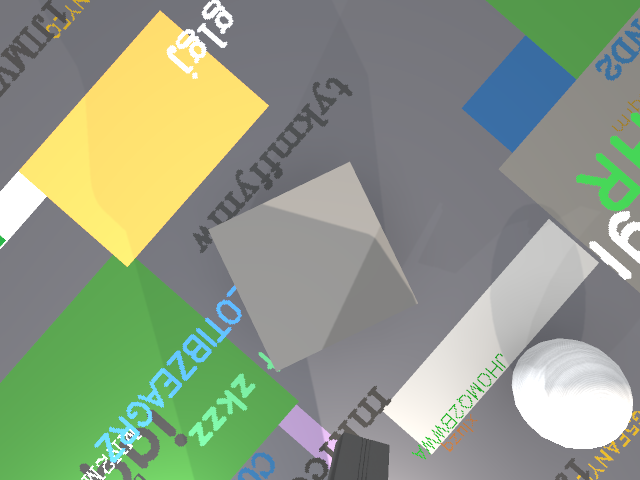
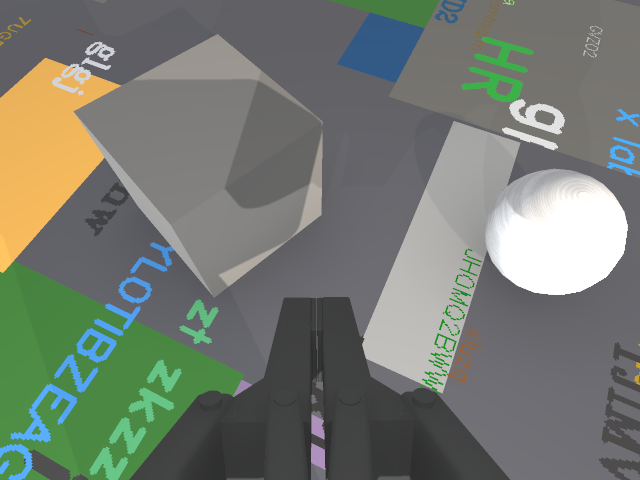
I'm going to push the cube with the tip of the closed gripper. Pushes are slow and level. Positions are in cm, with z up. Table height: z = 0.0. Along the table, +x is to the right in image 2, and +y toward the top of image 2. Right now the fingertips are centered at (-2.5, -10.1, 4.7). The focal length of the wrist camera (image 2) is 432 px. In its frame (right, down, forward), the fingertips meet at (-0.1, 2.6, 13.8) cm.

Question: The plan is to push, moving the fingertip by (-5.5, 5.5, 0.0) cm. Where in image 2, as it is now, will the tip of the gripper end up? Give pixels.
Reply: (172, 180)

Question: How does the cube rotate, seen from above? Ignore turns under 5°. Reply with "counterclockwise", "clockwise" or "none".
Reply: clockwise
